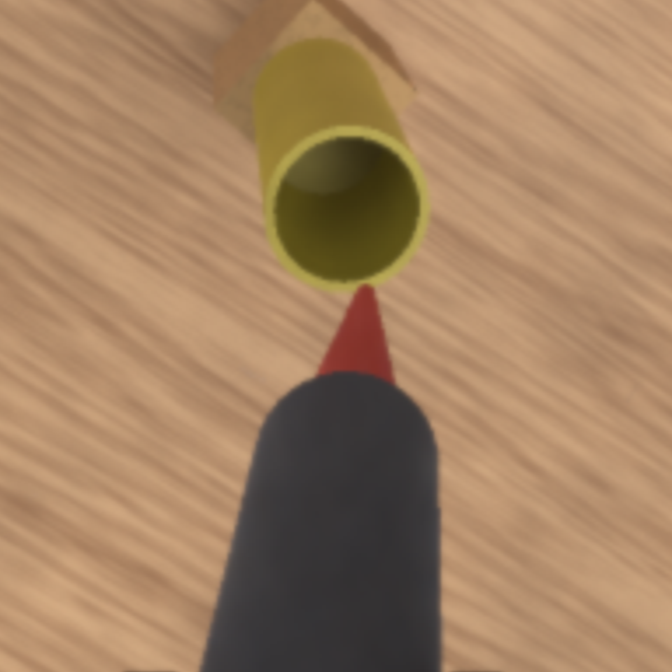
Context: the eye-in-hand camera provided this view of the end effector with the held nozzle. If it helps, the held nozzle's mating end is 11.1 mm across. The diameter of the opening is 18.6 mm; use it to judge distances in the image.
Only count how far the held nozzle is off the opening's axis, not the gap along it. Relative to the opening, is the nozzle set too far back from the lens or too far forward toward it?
Too far back from the lens, 1.9 mm.
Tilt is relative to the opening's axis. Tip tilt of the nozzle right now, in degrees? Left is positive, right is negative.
-8°
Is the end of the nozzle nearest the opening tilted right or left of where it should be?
right
